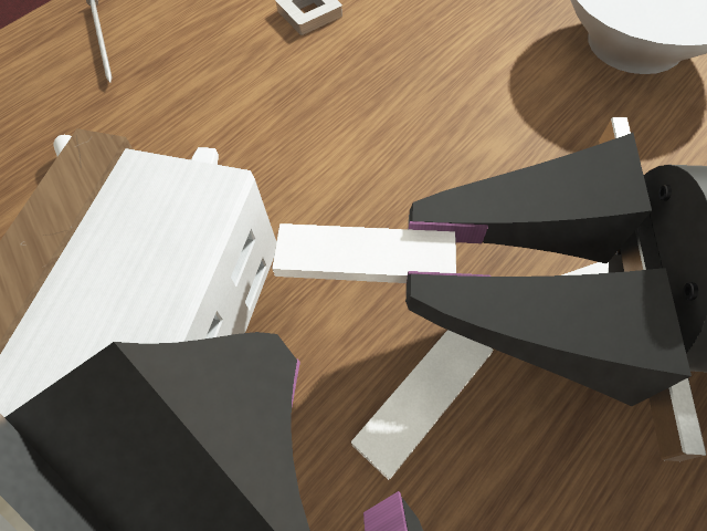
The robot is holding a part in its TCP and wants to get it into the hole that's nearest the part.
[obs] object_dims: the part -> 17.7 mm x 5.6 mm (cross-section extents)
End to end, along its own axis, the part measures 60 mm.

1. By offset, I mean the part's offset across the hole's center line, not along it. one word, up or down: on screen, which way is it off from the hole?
up
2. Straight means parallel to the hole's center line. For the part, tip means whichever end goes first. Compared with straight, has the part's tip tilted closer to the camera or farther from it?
Closer to the camera.
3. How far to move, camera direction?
4.0 mm toward the camera.
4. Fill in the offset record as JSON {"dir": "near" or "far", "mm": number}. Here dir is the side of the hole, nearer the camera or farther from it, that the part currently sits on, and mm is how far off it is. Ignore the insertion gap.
{"dir": "far", "mm": 4.0}
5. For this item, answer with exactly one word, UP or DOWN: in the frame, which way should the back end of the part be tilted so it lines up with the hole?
DOWN
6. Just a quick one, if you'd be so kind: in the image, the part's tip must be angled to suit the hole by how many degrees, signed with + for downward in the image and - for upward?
-9°
